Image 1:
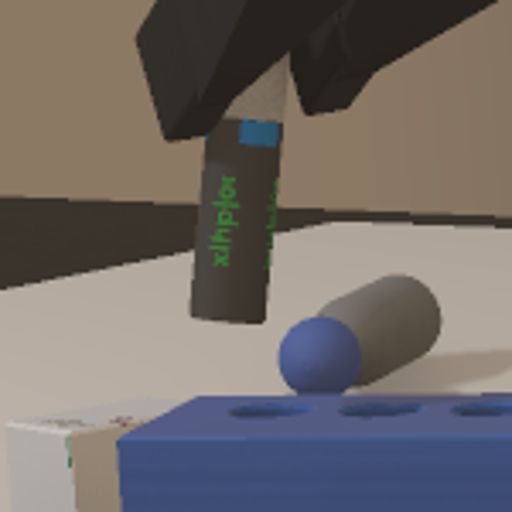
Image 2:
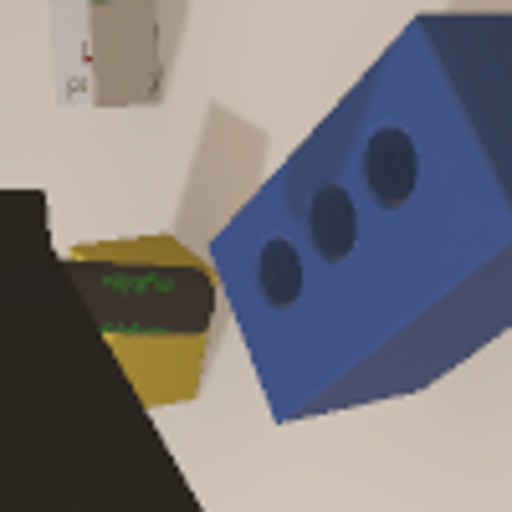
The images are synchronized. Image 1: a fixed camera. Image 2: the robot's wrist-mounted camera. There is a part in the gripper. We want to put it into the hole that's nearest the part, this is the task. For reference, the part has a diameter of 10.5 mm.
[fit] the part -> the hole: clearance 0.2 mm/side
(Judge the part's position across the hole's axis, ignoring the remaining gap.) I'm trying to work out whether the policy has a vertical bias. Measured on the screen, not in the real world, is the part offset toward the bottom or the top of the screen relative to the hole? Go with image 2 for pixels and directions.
Bottom

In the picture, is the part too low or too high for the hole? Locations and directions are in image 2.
It's too low in the picture.

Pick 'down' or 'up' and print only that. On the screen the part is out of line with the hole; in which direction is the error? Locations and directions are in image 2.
down

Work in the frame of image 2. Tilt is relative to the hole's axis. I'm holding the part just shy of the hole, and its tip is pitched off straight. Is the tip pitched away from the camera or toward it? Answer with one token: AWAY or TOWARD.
AWAY

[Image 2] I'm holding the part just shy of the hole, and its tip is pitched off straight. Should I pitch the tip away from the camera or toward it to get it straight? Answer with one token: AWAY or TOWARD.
TOWARD

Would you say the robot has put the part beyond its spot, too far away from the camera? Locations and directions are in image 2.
Yes

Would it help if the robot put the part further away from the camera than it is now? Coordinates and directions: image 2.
No

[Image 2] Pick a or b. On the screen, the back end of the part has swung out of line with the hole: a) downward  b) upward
b

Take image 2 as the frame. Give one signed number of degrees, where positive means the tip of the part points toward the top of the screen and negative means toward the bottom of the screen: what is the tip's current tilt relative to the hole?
-9

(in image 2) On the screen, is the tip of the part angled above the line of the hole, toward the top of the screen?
No
